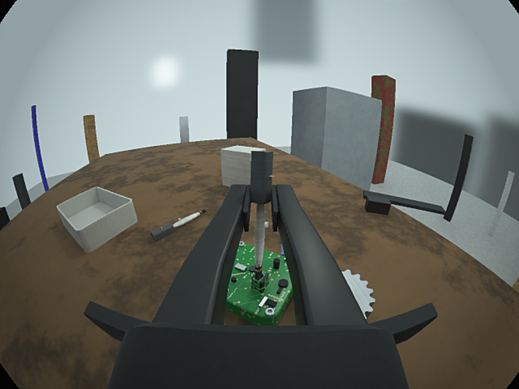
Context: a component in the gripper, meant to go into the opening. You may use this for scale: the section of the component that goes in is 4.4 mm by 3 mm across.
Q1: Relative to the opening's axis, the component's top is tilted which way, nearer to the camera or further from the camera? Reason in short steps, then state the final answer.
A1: Tip at (258, 278)
50 mm back along its center line: (260, 212)
If it were straight, that would be at (258, 217)
The difference has a component of 6.6 px further from the camera
At about 0.86 px/mm, that's 6.6 / 0.86 = 7.7 mm
Its top leans asin(7.7 / 50) = 9° that way, so its tip points nearer to the camera
Final answer: further
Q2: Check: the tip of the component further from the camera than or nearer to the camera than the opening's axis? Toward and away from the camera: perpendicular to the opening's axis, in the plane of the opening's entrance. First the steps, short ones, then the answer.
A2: Tip at (258, 278), opening at (260, 276)
Gap along the axis ≈ 0.5 mm
Pushed straight in, it lands at (258, 278)
Its miss has a component of 2.6 px nearer to the camera
Scale that way ≈ 1.02 px/mm
Offset = 2.6 / 1.02 = 2.5 mm
Final answer: nearer
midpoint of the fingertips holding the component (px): (261, 193)
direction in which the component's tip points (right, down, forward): [-0.03, 0.97, 0.25]
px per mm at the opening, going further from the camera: 1.0
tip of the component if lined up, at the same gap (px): (260, 275)
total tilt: 9 deg
